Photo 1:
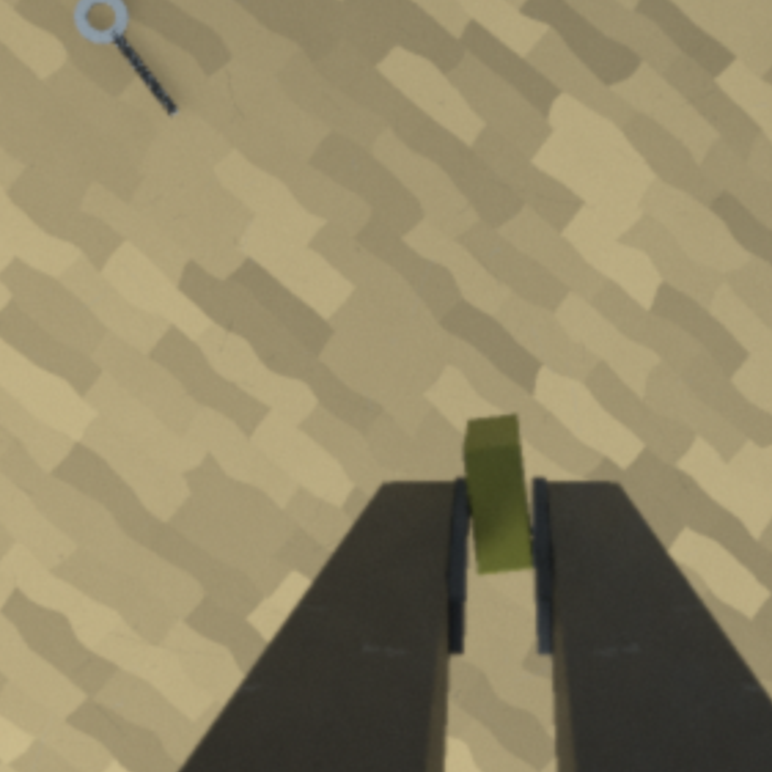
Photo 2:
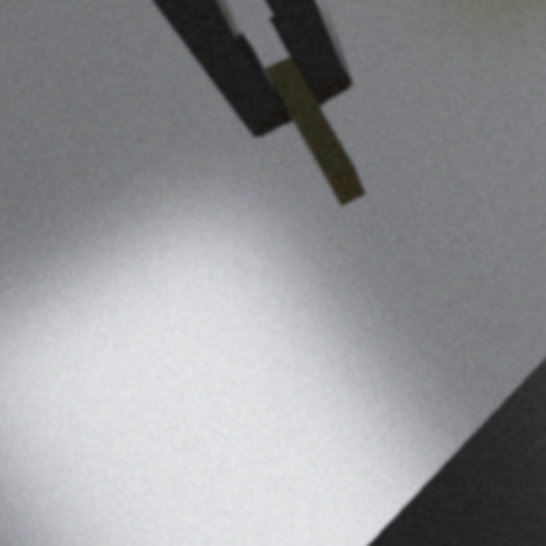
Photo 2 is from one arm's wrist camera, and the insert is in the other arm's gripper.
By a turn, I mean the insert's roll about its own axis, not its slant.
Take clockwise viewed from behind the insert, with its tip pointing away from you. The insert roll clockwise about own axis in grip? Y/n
No
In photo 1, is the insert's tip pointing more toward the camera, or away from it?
Away
